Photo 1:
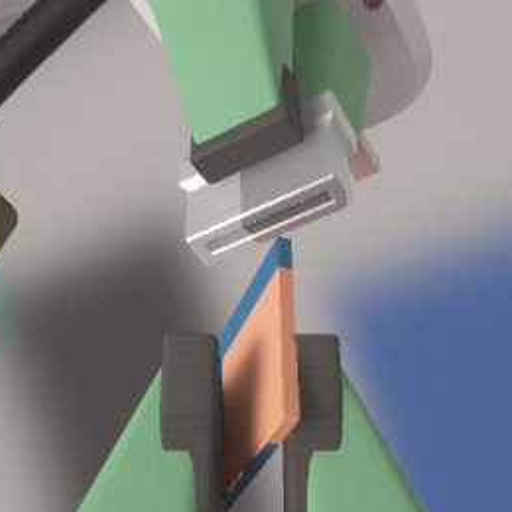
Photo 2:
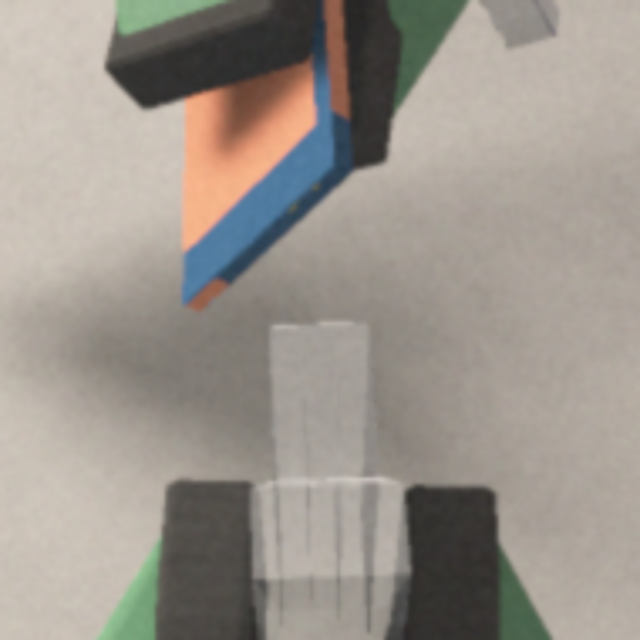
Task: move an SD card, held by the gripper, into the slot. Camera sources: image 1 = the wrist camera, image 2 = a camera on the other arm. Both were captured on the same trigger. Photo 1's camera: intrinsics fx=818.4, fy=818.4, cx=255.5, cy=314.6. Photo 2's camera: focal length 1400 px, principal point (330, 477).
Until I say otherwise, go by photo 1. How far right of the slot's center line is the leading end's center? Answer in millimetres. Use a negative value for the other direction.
-2

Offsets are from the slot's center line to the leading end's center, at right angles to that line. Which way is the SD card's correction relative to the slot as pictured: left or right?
Right

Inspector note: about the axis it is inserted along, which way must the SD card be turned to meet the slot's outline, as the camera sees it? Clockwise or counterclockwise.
clockwise

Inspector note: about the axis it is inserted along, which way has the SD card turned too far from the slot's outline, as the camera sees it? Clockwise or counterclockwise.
counterclockwise

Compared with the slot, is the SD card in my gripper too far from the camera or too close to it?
It's too close to the camera.

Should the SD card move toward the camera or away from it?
away

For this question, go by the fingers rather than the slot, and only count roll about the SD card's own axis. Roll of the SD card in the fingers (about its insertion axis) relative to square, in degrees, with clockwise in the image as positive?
23°

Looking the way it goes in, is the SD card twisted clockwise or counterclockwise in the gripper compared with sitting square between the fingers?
It's twisted clockwise in the gripper.
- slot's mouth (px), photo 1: (267, 223)
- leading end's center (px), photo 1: (252, 290)
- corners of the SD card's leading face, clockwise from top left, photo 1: (277, 234), (291, 238), (231, 339), (219, 336)
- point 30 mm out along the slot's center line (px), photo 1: (269, 356)
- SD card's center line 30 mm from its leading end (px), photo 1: (252, 456)
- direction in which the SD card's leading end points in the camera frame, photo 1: [0.00, -0.74, 0.68]
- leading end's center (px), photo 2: (262, 244)
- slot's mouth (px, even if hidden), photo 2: (319, 426)
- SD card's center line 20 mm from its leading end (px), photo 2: (259, 87)
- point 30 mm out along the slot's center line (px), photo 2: (307, 162)
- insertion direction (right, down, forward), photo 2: [0.04, 0.86, -0.51]
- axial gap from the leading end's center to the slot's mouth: 20 mm
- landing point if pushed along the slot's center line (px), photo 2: (266, 426)
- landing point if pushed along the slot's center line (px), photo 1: (253, 207)

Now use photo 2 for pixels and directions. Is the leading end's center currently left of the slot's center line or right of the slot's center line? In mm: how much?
left, 4 mm
